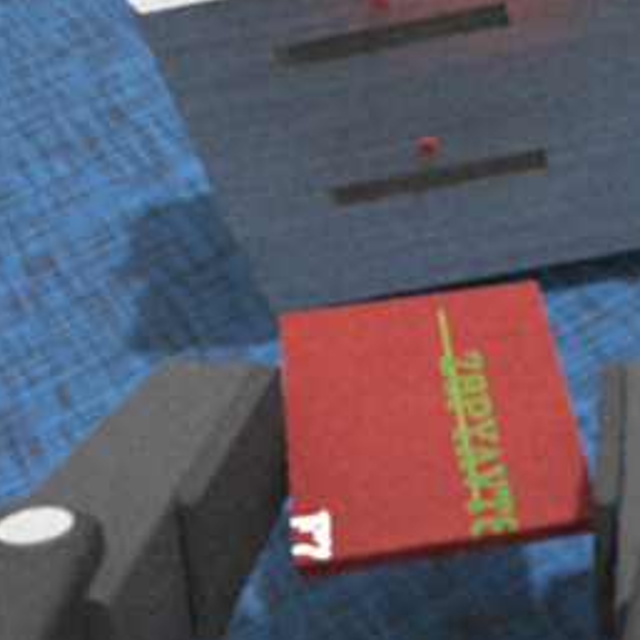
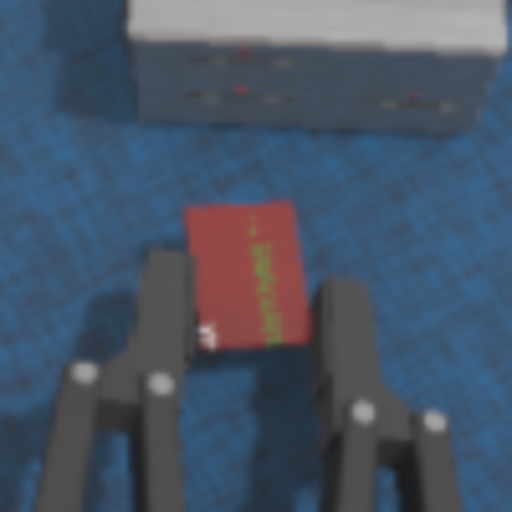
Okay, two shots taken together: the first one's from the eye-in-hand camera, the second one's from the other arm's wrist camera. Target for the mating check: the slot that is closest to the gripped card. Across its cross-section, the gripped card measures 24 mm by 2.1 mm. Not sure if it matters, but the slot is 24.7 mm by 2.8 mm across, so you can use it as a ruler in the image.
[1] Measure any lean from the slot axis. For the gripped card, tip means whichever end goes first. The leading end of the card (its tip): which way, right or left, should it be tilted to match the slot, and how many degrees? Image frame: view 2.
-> Right, 9°
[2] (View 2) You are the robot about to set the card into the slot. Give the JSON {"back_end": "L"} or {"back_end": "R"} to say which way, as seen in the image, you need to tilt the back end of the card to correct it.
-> {"back_end": "L"}
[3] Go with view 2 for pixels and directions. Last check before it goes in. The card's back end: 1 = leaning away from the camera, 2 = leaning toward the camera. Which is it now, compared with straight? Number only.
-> 1
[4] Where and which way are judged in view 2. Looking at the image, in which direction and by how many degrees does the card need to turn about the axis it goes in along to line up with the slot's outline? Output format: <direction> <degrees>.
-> counterclockwise 11
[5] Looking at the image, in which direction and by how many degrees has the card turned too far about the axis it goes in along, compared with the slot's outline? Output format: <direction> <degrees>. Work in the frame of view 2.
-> clockwise 11
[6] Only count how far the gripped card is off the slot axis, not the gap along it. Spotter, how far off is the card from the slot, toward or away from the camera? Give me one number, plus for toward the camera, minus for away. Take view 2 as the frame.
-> +4.9 mm
